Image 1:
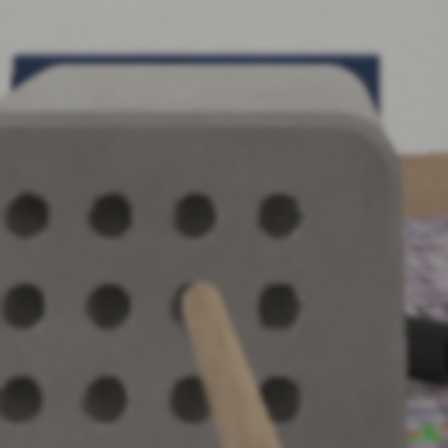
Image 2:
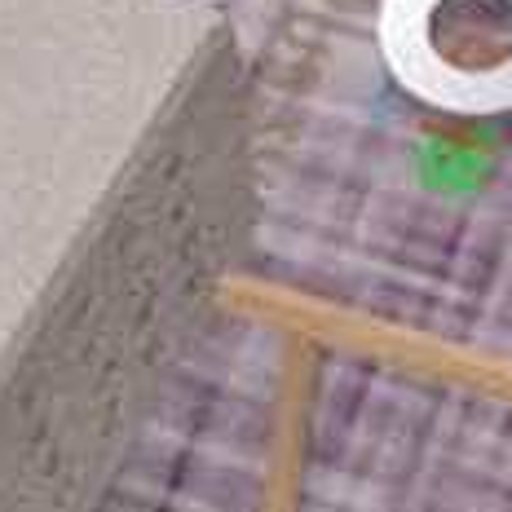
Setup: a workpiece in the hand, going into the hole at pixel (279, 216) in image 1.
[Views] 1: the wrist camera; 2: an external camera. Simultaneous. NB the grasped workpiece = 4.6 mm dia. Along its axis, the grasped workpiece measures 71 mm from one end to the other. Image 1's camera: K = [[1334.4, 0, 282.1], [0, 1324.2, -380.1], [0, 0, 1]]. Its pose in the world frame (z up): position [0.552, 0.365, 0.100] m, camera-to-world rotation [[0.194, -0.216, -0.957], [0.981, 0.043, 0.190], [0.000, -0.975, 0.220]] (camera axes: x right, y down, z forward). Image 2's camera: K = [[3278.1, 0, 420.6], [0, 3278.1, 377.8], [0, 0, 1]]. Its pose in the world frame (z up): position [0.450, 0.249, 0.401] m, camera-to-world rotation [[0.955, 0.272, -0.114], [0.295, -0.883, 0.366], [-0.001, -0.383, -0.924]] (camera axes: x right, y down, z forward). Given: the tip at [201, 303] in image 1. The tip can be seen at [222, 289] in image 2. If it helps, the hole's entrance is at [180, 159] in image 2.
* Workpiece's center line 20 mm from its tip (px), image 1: [218, 354]
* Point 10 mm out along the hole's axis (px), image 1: [278, 234]
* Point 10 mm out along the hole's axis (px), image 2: [256, 196]
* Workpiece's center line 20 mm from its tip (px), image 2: [385, 342]
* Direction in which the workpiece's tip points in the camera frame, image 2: [-0.94, -0.31, 0.14]
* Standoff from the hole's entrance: 10.2 mm
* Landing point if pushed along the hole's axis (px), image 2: [145, 251]
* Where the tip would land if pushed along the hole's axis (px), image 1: [206, 280]
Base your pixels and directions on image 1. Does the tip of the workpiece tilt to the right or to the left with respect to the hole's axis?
Left
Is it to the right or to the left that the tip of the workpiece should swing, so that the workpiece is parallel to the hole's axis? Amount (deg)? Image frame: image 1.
9 deg right
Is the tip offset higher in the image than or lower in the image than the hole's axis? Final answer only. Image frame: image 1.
Lower
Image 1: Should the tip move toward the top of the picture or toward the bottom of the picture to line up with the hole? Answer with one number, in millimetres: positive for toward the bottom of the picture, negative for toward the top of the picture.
-7.5
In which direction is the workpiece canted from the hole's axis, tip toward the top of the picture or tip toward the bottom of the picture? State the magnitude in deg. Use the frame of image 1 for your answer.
1 deg down
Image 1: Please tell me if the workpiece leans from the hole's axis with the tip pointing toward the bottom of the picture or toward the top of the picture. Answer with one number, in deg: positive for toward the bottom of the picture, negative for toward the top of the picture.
1
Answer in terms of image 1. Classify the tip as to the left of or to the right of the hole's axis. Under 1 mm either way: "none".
Left
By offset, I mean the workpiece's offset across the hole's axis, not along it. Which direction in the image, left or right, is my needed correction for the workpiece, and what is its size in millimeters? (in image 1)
Right, 9.2 mm
